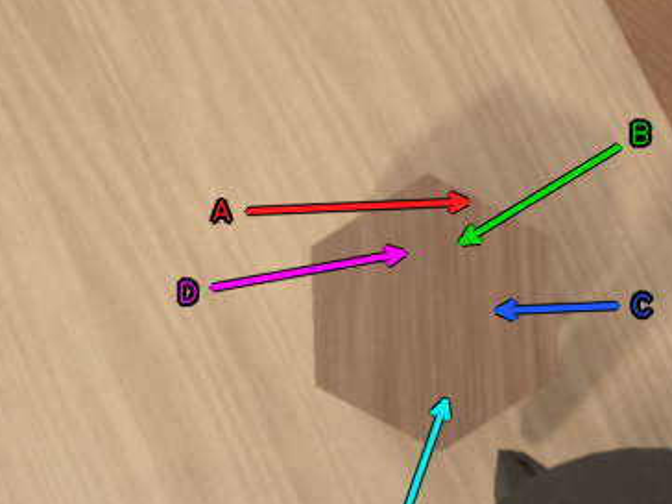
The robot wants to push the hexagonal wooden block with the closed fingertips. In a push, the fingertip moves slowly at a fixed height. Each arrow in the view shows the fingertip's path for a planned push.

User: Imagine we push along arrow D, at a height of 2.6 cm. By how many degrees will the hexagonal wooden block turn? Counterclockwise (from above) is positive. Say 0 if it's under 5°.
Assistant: -24
